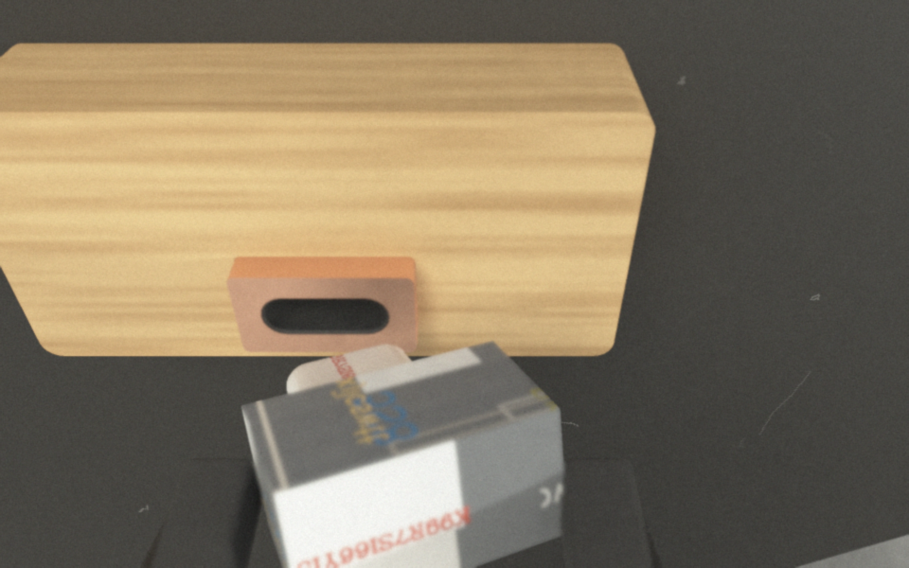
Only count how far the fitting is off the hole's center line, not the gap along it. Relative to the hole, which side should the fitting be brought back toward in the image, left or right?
Left

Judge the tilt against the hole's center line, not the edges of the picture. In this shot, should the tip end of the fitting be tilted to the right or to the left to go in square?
It should be tilted to the right.

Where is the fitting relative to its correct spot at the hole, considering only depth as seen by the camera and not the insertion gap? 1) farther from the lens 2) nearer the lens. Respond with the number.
1

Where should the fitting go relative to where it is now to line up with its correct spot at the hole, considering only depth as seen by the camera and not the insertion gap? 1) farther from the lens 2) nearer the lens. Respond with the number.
2

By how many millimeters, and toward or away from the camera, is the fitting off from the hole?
3.1 mm away from the camera.

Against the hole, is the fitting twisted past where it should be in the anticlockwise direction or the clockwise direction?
anticlockwise

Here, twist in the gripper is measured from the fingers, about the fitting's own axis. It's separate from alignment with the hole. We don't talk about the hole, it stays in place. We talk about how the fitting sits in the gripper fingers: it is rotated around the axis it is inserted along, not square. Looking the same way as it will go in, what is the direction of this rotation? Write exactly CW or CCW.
CCW

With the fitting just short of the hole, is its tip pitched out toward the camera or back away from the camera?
Back away from the camera
